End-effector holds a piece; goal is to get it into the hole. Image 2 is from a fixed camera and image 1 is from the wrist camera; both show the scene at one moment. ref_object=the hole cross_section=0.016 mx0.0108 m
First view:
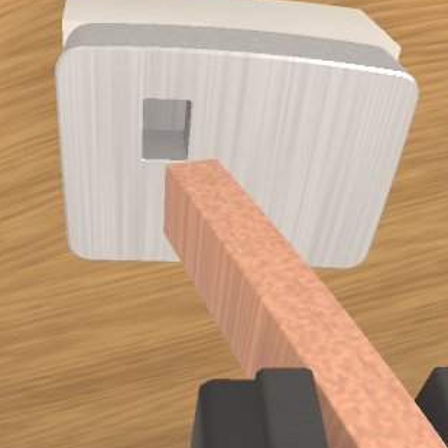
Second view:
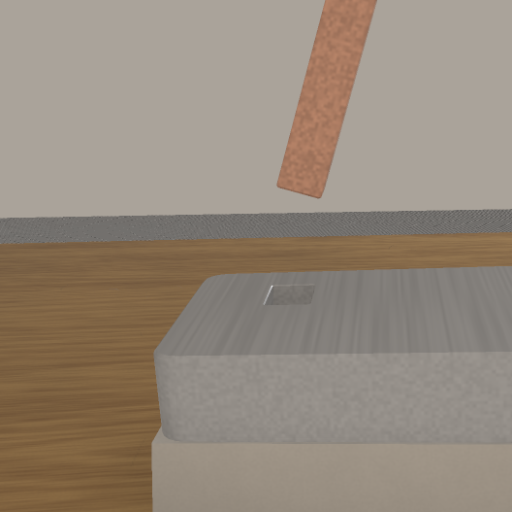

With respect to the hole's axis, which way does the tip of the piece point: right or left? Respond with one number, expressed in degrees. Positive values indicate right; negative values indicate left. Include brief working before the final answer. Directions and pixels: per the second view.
Tip at [300, 188]
30 mm back along its center line: [335, 60]
If it were straight, that would be at [293, 56]
The difference has a component of 42.2 px right
At about 4.46 px/mm, that's 42.2 / 4.46 = 9.5 mm
Its tail end leans asin(9.5 / 30) = 18° that way, so its tip points left
So: -18
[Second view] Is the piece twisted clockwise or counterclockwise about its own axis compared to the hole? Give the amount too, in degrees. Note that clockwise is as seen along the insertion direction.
counterclockwise, 1 deg
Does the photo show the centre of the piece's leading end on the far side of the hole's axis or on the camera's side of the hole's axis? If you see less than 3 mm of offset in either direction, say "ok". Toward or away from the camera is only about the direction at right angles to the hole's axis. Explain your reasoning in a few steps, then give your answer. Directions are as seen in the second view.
The second view: tip at [300, 188], hole at [290, 294]
The first view: tip at [189, 195], hole at [166, 131]
Let g be the gap along the axis, d the offset away from the second view's camera, and s the offset to the right in the second view
s ≈ 4.0 mm
In the second view it looks 24.4 mm out along the axis: 0.95 g + 0.3 d = 24.4
In the first view it looks 12.8 mm out along the axis: 0.46 g - 0.89 d - 0.04 s = 12.8
Solving: g = 26.0 mm, d = -1.1 mm
So: ok
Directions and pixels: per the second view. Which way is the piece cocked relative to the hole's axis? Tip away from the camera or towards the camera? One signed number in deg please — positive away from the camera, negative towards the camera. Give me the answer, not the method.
-1
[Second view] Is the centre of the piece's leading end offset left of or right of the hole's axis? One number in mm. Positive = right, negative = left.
4.0
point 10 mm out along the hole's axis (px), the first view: [166, 152]
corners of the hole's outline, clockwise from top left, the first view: [143, 99], [191, 101], [187, 161], [141, 159]
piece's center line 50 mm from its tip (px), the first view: [320, 386]
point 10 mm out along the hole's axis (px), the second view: [287, 254]
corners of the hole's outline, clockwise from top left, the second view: [272, 285], [314, 284], [309, 303], [263, 304]
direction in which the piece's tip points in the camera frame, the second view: [-0.25, 0.93, 0.26]
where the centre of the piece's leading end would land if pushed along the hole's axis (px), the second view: [306, 294]
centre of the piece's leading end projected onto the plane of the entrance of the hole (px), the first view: [183, 134]
